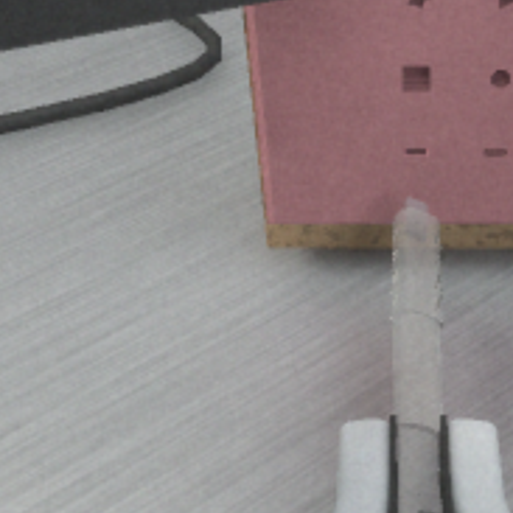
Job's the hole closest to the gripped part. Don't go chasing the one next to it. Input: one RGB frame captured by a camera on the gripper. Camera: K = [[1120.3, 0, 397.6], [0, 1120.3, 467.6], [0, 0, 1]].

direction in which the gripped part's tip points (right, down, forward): [0.00, -0.78, 0.62]
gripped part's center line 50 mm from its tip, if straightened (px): (419, 392)
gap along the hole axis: 19.5 mm
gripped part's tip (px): (416, 203)

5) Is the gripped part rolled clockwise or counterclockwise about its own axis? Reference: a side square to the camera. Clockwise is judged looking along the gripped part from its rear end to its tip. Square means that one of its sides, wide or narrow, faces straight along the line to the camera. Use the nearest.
clockwise
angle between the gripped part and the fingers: 11.9°
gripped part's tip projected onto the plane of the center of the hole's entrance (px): (414, 144)

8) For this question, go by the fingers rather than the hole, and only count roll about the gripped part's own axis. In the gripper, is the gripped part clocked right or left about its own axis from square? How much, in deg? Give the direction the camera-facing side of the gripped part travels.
Unclear from this view: somewhere between 18.0° right and 55.0° right. A closer look or another angle would help.
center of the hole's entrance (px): (415, 152)

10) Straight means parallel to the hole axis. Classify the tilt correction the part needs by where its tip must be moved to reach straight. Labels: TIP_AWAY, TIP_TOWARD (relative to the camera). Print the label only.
TIP_AWAY

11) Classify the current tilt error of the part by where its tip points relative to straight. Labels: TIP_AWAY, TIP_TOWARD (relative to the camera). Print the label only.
TIP_TOWARD

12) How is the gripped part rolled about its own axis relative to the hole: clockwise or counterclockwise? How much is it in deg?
Hard to tell from this view: probably between 48.0° clockwise and 12.0° clockwise. I'd look again from closer, or from another side.

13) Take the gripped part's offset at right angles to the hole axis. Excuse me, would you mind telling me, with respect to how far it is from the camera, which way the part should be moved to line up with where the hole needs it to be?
Farther from the camera

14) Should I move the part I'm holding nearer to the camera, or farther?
I should move it farther.
